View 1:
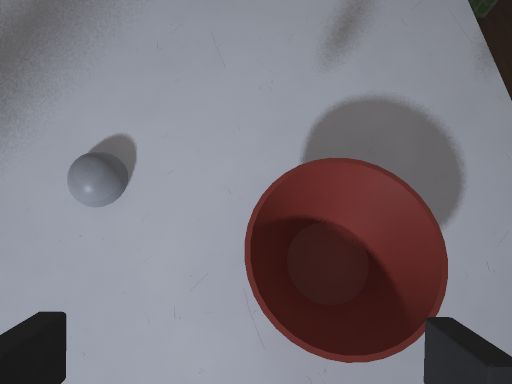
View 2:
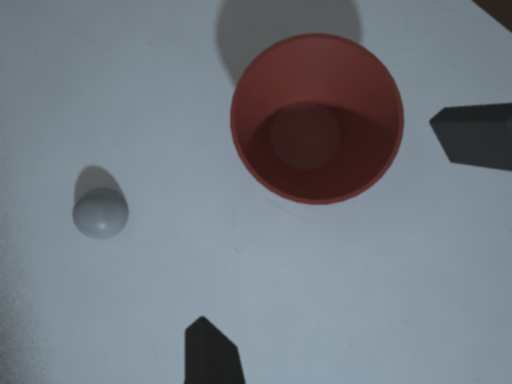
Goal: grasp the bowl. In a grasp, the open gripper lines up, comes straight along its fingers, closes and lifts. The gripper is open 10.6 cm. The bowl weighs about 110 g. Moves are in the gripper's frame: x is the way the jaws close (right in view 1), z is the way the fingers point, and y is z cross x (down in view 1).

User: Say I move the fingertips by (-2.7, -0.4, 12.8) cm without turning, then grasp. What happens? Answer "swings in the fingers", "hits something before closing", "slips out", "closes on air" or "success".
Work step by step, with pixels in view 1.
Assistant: Open fingertips: (126, 251) and (287, 254)
Their height above the table: 2.9 cm
Way in: clear.
The fingers overlap it by 3.0 cm from their tips.
Width at the pads: 2.1 cm
Once gripped, the pads press on it about 25° from head-on.
Weight: about 110 g
Center of mass: (334, 258)
That's more twist than the pads can resist.
Answer: swings in the fingers

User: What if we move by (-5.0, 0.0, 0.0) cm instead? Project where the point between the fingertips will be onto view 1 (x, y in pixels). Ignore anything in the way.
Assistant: (77, 346)

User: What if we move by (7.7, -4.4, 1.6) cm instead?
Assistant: (472, 203)

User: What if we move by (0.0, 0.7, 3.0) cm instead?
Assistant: (247, 329)

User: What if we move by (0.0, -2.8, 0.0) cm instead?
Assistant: (248, 255)

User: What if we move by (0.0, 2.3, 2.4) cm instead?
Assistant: (246, 380)

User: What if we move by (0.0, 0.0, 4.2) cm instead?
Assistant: (247, 301)
